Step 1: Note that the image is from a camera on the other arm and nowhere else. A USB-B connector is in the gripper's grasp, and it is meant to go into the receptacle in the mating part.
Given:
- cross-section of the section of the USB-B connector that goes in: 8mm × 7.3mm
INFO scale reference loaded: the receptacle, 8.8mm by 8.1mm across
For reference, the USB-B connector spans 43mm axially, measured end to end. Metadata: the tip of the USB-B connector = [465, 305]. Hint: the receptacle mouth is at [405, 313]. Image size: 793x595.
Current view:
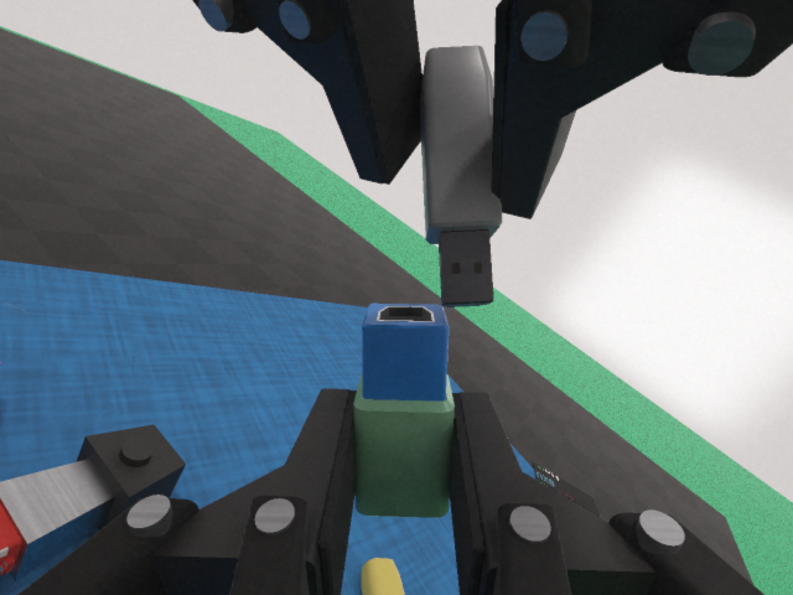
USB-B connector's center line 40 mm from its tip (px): [452, 81]
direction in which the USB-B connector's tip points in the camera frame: [0.04, 0.99, -0.10]
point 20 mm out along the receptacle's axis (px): [408, 195]
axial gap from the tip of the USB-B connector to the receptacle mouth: 2.2 mm
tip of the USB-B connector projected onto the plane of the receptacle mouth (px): [465, 317]
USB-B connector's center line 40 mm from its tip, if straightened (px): [481, 38]
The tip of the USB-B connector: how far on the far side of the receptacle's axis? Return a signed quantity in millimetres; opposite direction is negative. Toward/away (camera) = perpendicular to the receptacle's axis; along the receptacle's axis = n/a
-0.8
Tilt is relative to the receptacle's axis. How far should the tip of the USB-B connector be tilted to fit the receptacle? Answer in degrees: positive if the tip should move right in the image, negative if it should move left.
-5.1°
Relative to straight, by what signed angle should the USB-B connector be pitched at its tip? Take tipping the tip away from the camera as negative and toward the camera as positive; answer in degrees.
-20.2°
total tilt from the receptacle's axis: 20.8 deg
